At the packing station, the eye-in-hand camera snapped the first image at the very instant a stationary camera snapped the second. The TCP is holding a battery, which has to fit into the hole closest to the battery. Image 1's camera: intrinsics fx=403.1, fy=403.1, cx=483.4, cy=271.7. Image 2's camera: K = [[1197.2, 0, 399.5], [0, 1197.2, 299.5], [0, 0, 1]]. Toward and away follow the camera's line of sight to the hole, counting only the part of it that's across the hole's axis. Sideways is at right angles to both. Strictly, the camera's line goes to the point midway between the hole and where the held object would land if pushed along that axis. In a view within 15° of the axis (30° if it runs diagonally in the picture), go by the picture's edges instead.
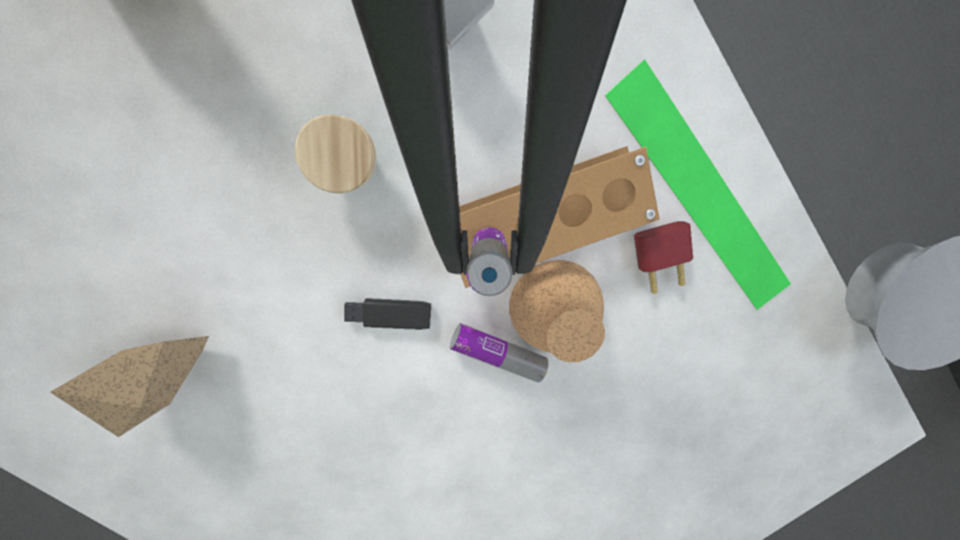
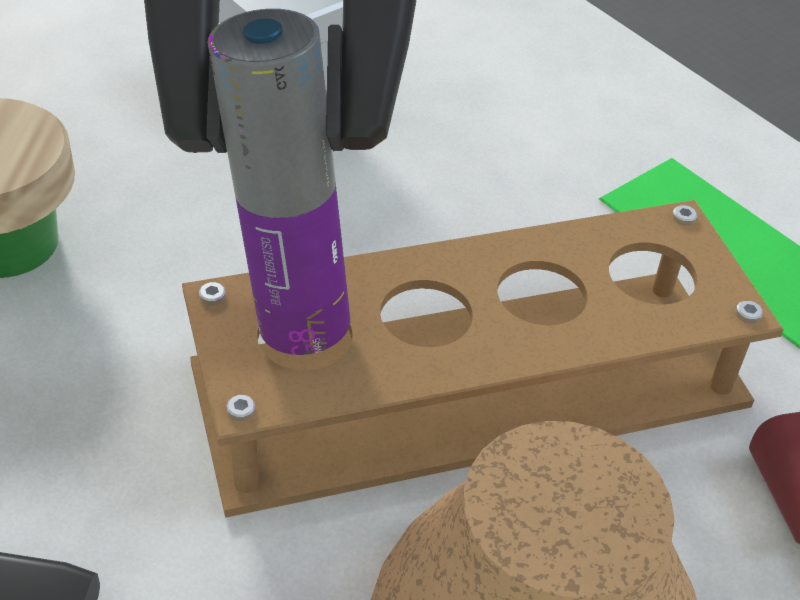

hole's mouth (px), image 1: (488, 241)
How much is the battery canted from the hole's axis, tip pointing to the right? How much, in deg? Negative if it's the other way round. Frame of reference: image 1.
4
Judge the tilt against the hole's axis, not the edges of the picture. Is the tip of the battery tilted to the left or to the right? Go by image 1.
The tip is tilted to the right.
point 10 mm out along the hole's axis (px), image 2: (304, 299)
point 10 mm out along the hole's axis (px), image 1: (490, 246)
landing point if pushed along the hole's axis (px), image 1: (488, 242)
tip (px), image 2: (304, 324)
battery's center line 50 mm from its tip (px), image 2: (274, 112)
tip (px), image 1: (489, 243)
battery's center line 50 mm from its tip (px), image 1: (489, 265)
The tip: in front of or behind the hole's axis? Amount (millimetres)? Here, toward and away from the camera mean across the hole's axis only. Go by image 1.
behind, 0.1 mm
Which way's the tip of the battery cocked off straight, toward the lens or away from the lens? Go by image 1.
Away
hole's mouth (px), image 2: (305, 334)
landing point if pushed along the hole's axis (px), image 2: (304, 334)
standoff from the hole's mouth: 3.1 mm
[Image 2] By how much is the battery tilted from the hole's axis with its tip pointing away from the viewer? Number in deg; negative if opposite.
-4
